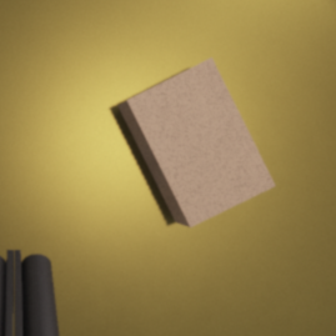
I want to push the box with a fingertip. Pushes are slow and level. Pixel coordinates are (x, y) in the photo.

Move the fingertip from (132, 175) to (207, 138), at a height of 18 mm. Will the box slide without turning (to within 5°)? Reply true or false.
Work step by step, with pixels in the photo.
In the photo, it goes mostly right.
The center of mass is at (193, 144). Projected to the push's height, it's at (197, 143).
The push's line passes through the center of mass.
Pushing right, through the center of mass, slides it with almost no turn.
Answer: true
